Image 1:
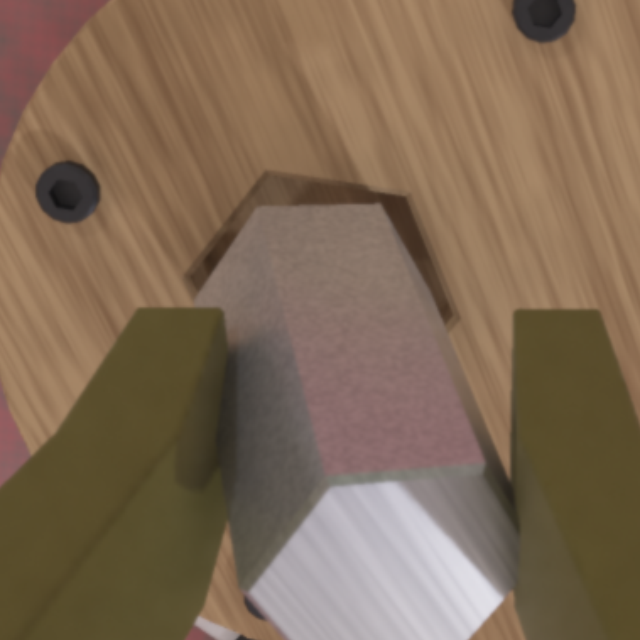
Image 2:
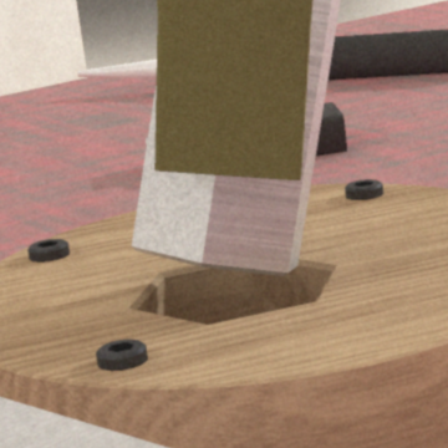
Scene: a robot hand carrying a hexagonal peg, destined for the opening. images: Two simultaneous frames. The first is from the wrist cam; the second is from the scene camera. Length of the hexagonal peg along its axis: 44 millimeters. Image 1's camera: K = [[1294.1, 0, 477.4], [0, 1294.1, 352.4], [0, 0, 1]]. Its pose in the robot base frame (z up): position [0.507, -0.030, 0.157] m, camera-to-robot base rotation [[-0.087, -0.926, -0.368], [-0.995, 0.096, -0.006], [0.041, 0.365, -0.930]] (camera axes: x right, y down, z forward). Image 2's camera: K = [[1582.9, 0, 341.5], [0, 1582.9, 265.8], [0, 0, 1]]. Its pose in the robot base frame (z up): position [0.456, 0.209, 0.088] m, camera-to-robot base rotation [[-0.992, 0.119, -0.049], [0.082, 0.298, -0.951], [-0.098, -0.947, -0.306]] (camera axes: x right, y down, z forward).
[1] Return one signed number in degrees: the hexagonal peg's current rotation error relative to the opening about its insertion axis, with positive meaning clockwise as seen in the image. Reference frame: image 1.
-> -5.0

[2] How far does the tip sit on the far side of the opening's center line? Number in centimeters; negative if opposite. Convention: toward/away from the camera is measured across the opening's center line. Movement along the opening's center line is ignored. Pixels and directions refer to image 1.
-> -0.2

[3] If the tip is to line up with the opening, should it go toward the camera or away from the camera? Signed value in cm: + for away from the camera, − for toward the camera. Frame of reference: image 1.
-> 0.2

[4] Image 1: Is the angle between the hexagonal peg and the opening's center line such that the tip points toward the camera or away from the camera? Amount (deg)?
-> 11.5 deg toward
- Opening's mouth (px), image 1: [322, 298]
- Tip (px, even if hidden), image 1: [313, 292]
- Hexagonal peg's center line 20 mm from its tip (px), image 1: [345, 401]
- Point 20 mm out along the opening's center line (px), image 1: [308, 363]
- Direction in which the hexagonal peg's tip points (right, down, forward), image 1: [-0.26, -0.58, 0.78]
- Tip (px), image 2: [216, 260]
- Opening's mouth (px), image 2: [235, 286]
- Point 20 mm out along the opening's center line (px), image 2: [218, 155]
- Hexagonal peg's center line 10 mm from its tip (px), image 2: [226, 193]
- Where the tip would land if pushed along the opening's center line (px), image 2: [219, 289]
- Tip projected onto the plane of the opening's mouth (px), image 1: [316, 279]
